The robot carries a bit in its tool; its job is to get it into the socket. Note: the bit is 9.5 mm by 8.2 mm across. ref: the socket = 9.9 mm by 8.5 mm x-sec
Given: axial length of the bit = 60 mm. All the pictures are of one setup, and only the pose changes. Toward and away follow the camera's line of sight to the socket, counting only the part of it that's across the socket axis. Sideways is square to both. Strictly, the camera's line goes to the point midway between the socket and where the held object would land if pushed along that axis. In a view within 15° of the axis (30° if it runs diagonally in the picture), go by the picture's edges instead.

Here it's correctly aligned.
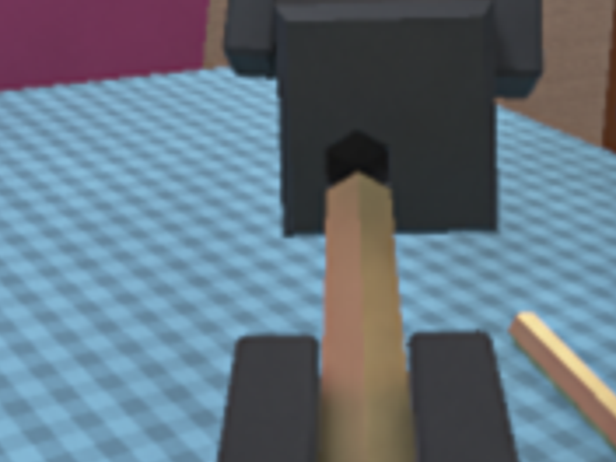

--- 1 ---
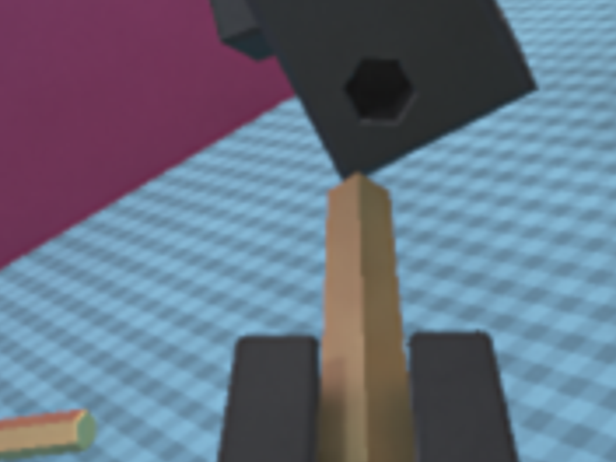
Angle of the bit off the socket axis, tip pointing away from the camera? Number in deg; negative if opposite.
1
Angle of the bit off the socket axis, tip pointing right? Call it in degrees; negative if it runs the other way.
-1
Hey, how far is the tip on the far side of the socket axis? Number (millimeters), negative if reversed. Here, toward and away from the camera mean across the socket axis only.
10.5
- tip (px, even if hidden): (359, 206)
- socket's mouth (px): (379, 91)
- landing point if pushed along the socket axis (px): (359, 164)

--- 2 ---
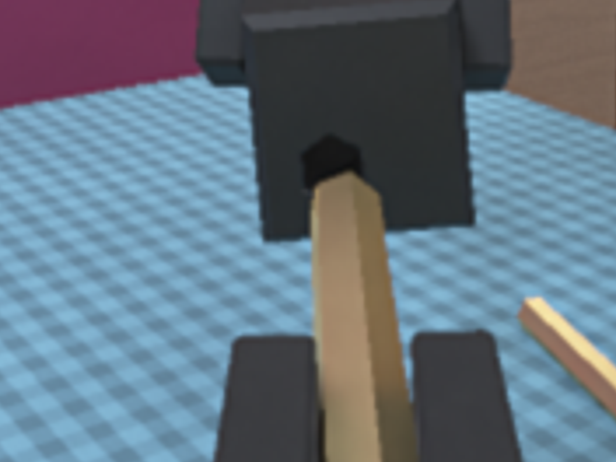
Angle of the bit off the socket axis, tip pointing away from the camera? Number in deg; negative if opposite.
0
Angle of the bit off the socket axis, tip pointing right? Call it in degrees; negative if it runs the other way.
-2
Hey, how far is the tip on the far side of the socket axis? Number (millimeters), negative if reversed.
-1.4
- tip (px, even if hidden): (344, 205)
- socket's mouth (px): (332, 170)
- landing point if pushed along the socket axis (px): (344, 160)

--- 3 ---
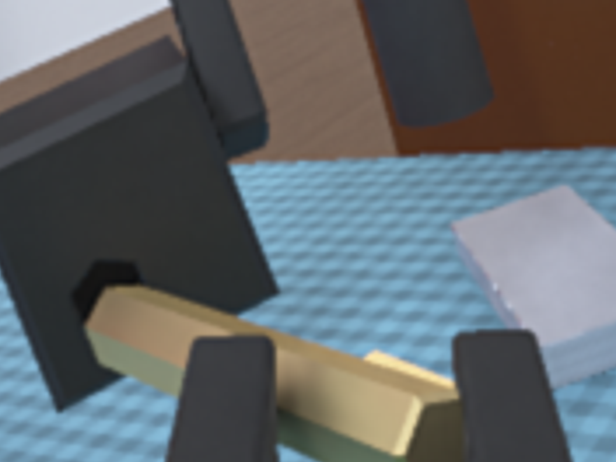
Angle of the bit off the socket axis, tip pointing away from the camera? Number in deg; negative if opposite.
4
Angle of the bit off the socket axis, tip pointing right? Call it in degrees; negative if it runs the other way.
-23
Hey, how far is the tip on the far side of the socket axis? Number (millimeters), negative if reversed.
1.5
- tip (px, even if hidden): (118, 323)
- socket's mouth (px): (110, 298)
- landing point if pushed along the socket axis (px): (115, 309)

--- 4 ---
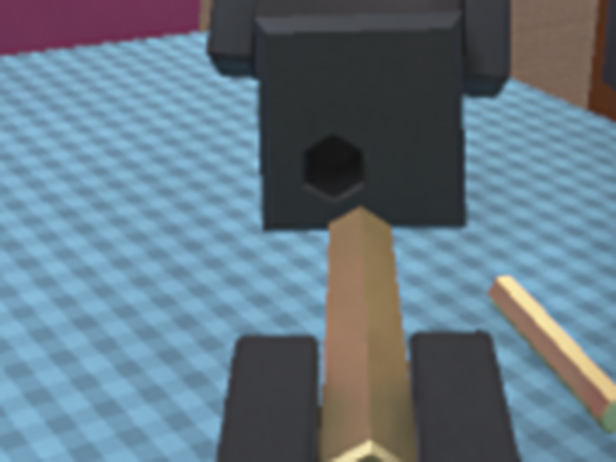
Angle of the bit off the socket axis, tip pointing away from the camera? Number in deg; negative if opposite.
9
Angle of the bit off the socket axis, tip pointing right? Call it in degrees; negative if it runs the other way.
0
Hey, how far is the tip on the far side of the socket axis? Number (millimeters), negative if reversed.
-0.7
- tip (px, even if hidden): (359, 242)
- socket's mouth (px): (333, 168)
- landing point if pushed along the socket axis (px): (357, 164)

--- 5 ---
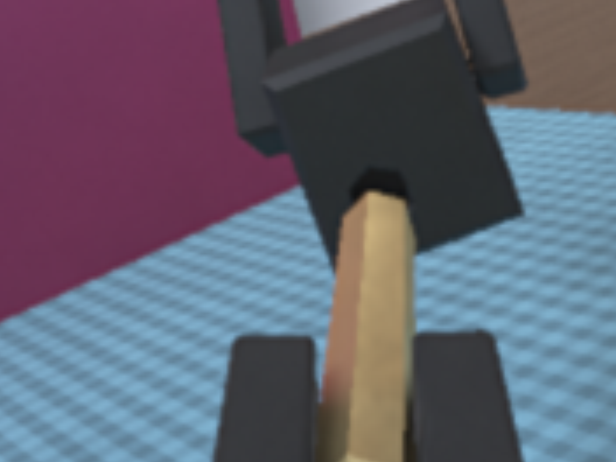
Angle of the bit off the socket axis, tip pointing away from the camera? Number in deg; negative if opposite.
0
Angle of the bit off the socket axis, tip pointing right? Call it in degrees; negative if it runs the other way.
2
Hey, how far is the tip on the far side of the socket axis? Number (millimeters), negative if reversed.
-7.0
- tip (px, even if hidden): (378, 225)
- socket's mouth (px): (380, 199)
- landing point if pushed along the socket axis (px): (378, 152)

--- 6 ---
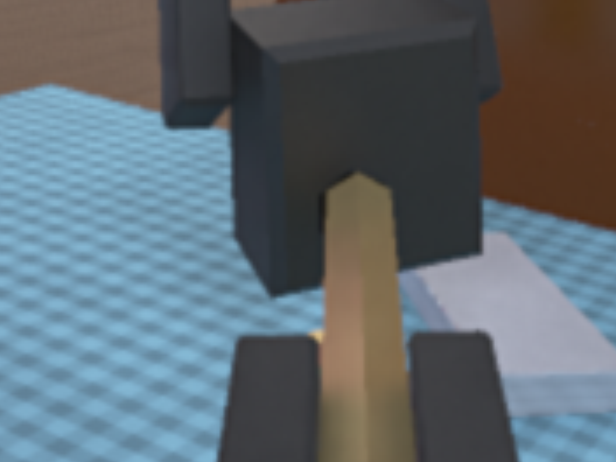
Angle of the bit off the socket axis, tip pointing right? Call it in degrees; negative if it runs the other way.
16
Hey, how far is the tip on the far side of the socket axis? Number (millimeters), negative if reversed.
-1.2
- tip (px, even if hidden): (359, 206)
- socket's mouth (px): (352, 209)
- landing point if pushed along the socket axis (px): (352, 198)

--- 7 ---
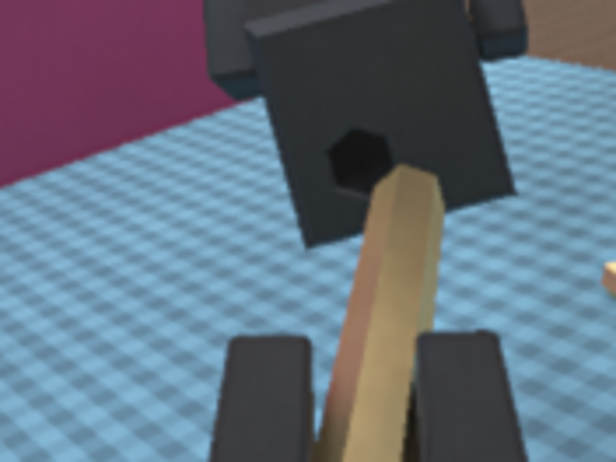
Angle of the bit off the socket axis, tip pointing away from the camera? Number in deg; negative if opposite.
-1
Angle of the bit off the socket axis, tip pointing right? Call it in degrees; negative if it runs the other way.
8
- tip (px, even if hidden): (410, 197)
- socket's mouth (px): (361, 163)
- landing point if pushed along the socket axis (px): (405, 162)
